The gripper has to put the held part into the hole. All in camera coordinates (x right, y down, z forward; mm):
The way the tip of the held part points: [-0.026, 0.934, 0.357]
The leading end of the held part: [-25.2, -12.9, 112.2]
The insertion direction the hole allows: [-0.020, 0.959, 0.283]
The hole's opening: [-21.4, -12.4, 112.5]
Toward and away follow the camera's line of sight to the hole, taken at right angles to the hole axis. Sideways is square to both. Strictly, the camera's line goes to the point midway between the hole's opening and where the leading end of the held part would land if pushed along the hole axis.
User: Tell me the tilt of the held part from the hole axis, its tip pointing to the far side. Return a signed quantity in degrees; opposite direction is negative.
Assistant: +4
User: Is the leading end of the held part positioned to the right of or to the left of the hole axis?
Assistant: Left
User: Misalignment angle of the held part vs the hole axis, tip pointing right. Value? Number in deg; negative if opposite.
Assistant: +1
